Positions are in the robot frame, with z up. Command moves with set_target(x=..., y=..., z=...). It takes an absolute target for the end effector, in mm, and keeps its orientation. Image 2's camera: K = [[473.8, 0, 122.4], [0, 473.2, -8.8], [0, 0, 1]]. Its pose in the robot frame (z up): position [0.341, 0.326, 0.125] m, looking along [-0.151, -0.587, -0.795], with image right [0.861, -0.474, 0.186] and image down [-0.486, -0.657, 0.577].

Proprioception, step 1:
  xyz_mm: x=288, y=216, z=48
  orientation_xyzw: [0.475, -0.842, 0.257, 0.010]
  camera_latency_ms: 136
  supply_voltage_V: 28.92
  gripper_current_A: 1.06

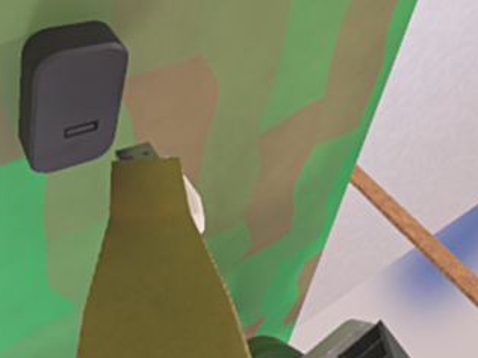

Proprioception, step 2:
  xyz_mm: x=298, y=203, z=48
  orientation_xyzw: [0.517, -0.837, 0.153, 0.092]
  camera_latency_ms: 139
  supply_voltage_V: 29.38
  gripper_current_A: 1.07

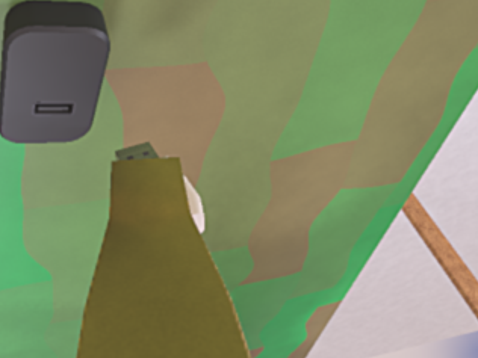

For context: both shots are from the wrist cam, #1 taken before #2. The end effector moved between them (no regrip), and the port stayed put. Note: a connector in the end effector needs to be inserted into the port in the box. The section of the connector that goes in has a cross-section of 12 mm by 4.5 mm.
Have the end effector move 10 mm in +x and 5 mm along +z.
set_target(x=308, y=203, z=53)
